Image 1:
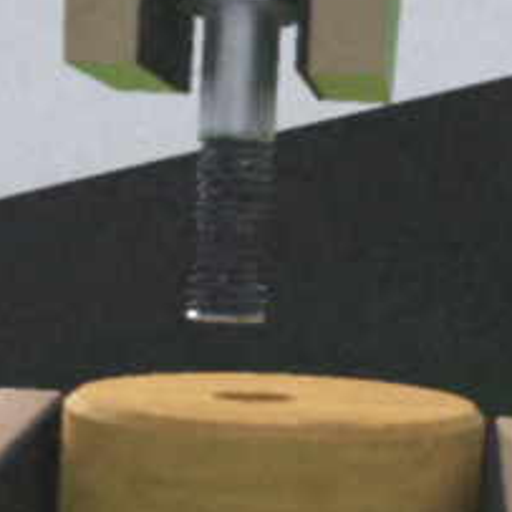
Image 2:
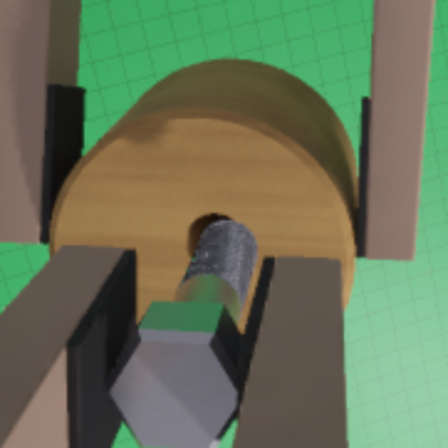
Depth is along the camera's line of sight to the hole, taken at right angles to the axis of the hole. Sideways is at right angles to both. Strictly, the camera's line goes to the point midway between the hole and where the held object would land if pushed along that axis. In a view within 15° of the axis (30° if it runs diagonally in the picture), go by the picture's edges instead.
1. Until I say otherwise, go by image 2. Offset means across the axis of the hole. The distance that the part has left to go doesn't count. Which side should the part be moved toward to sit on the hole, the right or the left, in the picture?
left

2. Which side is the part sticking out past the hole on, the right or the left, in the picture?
right

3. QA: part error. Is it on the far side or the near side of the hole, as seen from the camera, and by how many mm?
Near side, 4 mm

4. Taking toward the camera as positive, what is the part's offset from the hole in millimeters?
4 mm

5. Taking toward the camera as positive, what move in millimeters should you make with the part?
-4 mm
